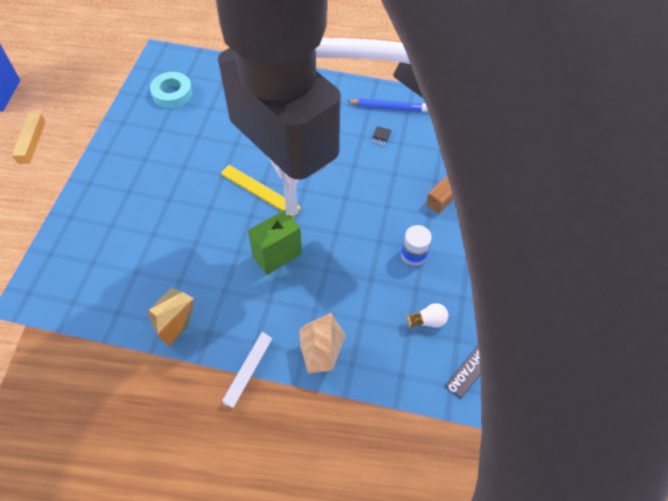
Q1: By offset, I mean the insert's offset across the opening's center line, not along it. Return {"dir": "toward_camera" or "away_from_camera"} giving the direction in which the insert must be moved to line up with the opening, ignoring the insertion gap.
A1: {"dir": "toward_camera"}
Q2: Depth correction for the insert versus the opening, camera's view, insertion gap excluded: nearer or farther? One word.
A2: nearer
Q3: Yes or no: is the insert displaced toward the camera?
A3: No
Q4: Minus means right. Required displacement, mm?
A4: 15 mm
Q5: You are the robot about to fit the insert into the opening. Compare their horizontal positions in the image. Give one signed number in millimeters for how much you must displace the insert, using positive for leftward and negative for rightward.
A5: +15 mm
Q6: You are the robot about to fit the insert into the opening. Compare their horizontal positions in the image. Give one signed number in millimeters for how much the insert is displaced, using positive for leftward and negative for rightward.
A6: -15 mm
